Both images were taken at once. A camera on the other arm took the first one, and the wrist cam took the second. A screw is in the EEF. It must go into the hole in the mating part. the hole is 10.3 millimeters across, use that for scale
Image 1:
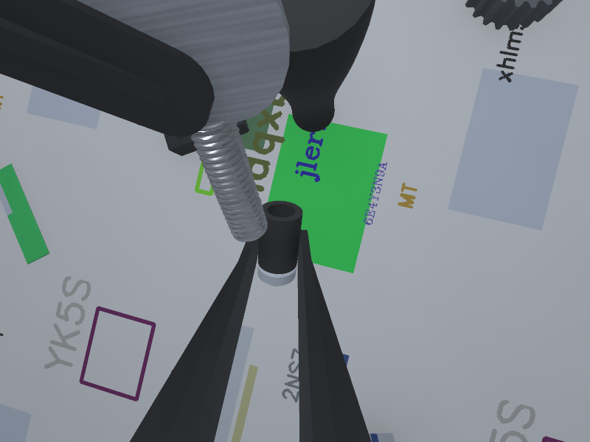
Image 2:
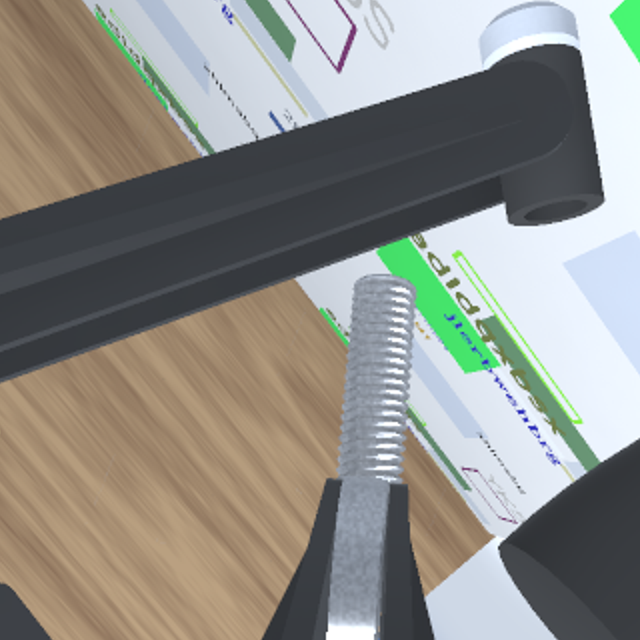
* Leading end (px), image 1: (250, 229)
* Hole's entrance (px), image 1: (281, 210)
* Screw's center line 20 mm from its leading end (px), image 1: (227, 167)
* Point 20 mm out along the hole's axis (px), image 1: (285, 157)
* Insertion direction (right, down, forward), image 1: [-0.09, 0.86, 0.50]
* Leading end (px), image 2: (385, 287)
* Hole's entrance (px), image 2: (555, 211)
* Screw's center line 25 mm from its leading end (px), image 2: (372, 444)
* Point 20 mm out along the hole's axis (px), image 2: (575, 332)
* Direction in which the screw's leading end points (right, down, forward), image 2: [0.07, -0.97, 0.24]
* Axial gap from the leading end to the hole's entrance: 9.4 mm
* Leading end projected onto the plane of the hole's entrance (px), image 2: (375, 226)
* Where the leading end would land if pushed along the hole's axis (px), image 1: (249, 257)
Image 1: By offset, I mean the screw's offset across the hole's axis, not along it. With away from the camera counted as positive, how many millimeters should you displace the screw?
29.2 mm
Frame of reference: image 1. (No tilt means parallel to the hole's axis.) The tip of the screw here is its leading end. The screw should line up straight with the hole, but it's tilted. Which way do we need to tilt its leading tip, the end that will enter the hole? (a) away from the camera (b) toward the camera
b
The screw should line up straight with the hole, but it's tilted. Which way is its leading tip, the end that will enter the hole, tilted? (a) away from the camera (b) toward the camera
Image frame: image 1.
a
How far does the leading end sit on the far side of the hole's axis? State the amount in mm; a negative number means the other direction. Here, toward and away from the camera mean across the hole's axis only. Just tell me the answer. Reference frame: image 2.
-11.9
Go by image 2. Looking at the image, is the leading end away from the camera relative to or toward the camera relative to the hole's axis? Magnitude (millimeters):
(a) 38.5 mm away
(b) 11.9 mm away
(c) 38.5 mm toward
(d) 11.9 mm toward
d
